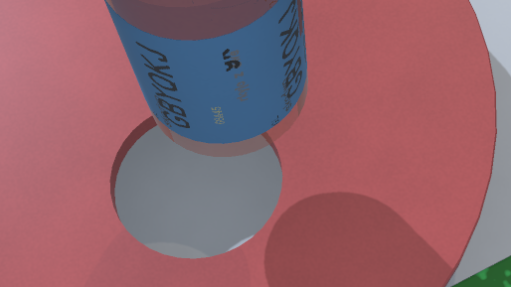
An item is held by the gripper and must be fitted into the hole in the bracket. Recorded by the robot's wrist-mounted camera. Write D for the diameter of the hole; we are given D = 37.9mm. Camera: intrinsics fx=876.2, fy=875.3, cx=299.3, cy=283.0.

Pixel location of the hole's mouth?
(196, 177)
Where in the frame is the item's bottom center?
(228, 90)
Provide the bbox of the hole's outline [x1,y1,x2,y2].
[110, 102, 281, 258]
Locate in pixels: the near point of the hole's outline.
(214, 255)
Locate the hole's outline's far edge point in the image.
(178, 104)
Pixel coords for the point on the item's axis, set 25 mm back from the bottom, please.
(209, 10)
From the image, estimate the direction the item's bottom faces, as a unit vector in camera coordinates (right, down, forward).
[0.05, 0.33, 0.94]
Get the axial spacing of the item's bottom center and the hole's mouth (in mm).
25.4 mm
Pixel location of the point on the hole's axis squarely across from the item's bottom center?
(178, 119)
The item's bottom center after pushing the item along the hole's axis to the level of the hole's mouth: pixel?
(240, 152)
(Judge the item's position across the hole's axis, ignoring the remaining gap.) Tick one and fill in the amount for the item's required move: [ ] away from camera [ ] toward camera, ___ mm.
Toward camera, 3.7 mm
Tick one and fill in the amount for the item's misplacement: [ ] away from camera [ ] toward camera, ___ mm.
Away from camera, 3.7 mm
